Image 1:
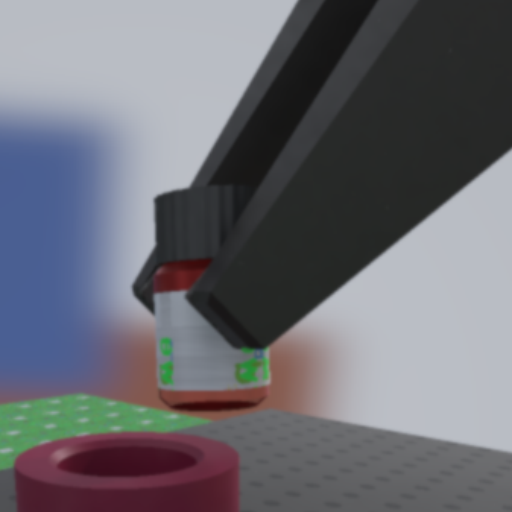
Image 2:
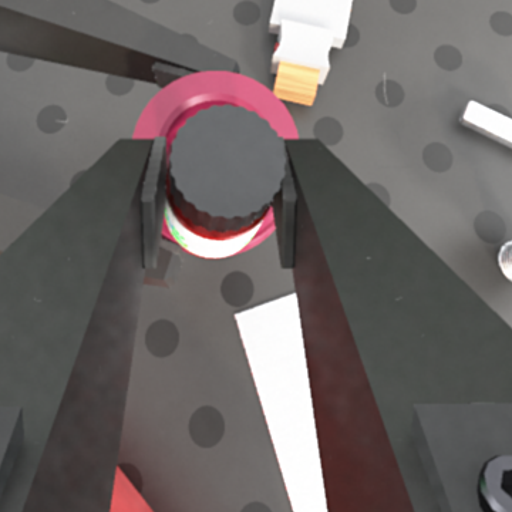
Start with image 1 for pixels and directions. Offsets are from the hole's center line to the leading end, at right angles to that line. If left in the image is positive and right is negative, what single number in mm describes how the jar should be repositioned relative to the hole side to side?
+17 mm
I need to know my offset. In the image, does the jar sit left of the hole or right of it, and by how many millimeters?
Right of it, 17 mm
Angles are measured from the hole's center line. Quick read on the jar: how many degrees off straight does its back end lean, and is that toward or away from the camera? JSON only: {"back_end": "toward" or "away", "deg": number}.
{"back_end": "away", "deg": 3.1}
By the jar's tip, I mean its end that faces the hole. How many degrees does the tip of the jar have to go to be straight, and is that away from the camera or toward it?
3.1°, away from the camera
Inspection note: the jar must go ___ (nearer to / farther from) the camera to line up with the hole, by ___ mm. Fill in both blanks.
Nearer to, 5 mm
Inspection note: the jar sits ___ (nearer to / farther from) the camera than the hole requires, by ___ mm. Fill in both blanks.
Farther from, 5 mm
